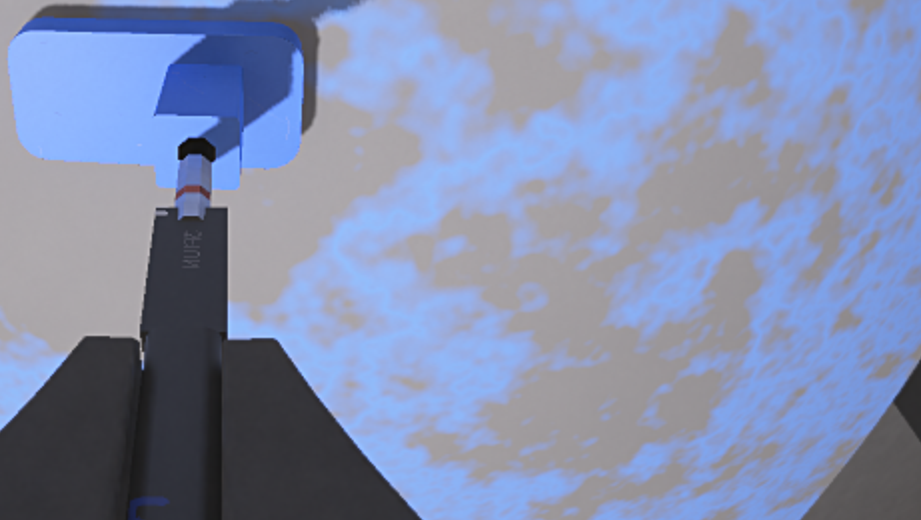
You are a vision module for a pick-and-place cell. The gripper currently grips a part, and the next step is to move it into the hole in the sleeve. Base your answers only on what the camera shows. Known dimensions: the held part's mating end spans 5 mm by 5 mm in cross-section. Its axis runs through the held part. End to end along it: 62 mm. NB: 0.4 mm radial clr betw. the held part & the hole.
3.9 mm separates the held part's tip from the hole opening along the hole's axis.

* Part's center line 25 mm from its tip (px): (188, 276)
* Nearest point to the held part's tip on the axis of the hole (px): (194, 166)
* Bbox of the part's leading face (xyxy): [179, 154, 211, 181]
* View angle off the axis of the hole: 32°
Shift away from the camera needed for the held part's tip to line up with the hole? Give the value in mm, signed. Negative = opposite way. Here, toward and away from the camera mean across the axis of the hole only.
-0.2
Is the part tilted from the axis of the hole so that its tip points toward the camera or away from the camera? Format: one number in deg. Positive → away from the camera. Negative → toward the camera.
0
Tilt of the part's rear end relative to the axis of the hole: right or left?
Right
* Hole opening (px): (196, 153)
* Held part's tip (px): (195, 168)
